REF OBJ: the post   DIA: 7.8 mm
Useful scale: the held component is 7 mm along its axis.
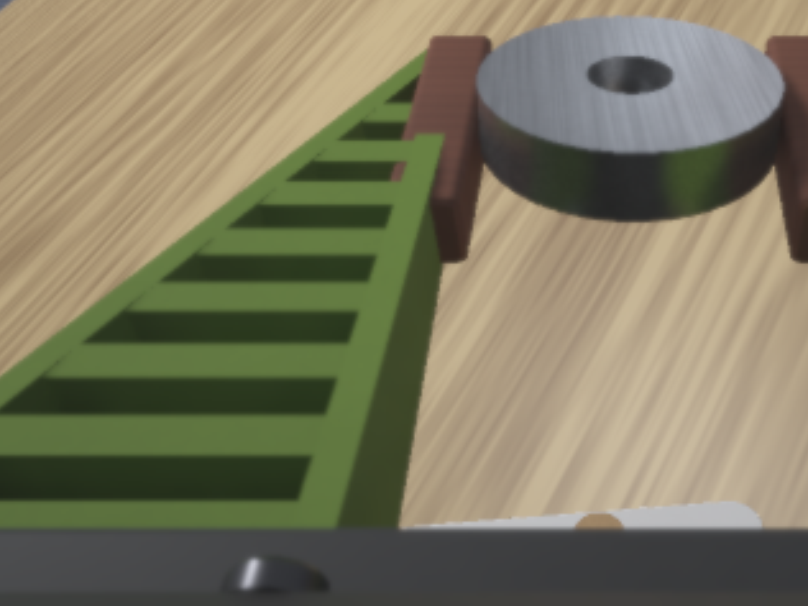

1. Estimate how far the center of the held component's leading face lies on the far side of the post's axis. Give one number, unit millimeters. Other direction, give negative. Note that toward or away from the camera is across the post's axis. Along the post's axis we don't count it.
6.7
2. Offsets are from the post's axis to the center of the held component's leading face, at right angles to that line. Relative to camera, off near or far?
Far
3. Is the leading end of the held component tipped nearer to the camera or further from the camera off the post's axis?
Nearer
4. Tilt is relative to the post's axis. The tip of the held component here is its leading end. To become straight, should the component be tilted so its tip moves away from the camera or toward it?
It should be tilted so its tip moves away from the camera.
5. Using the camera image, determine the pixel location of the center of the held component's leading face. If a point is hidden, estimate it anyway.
(628, 139)
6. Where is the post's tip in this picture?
(598, 540)
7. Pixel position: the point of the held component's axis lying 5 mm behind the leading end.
(629, 94)
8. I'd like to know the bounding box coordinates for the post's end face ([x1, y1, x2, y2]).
[570, 512, 627, 569]
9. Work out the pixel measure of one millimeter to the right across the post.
7.3
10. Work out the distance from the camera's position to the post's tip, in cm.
14.3 cm
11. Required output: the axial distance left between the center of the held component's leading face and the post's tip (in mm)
67.7 mm
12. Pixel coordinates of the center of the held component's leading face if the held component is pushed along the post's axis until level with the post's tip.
(628, 491)
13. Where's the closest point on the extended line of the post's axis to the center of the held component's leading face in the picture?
(584, 188)
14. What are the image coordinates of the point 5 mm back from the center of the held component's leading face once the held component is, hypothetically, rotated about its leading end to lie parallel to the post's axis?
(628, 100)
